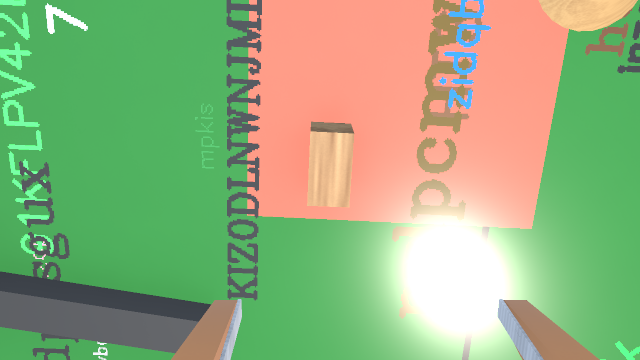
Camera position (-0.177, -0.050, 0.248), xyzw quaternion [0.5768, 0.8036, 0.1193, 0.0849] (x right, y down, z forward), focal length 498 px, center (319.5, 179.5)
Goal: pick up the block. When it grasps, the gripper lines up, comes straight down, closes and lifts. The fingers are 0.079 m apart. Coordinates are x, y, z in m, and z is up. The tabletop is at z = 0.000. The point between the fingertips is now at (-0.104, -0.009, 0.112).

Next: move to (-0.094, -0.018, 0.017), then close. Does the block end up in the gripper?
No

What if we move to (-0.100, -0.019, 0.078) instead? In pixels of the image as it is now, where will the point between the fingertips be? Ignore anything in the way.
(332, 259)

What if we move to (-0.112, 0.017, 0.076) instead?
(431, 258)

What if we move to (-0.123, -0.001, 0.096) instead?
(407, 241)

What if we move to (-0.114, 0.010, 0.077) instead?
(418, 250)
